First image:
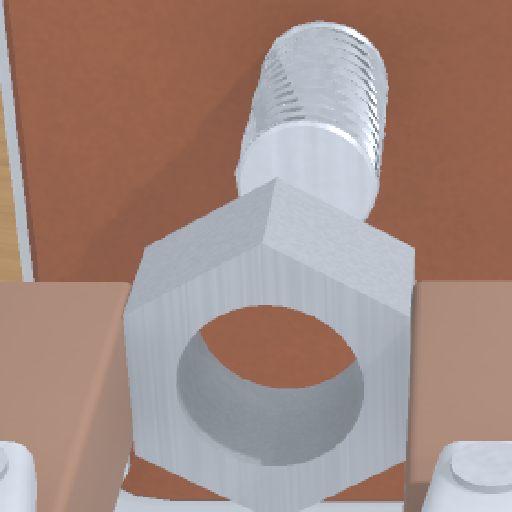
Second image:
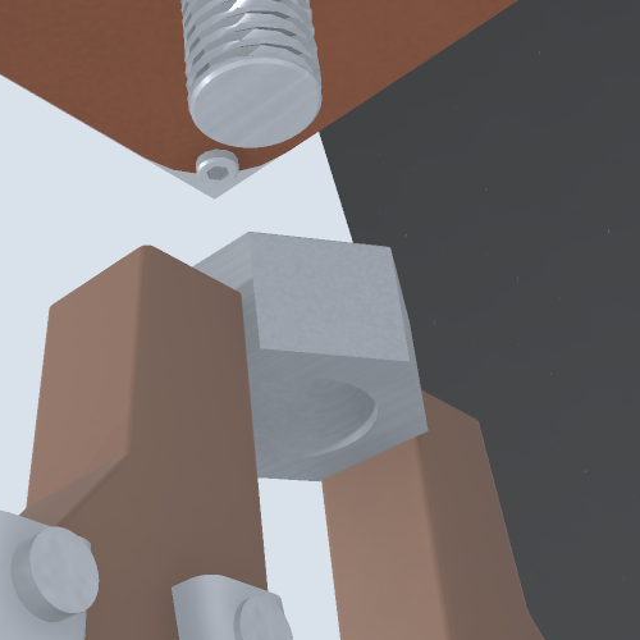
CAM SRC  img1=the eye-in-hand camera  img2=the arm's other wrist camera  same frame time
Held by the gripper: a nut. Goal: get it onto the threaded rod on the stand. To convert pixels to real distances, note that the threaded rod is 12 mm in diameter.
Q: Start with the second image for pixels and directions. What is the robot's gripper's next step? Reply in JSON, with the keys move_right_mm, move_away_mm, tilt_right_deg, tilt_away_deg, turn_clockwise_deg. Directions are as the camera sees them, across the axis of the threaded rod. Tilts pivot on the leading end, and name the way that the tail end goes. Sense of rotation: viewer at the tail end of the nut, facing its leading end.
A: {"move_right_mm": -0.1, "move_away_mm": -0.1, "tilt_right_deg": 0, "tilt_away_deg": 0, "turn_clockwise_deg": 0}
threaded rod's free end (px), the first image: (306, 186)
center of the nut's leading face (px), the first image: (283, 313)
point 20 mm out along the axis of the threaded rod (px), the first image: (286, 306)
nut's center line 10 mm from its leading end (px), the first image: (270, 386)
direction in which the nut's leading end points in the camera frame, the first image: [0.02, -0.44, 0.90]
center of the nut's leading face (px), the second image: (279, 307)
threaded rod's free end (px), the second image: (256, 107)
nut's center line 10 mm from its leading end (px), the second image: (292, 418)
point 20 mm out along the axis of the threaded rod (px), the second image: (277, 297)
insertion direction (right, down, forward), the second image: [-0.06, -0.85, 0.53]
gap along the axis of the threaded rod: 20.9 mm
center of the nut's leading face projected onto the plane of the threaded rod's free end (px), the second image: (257, 107)
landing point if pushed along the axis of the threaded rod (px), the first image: (305, 186)
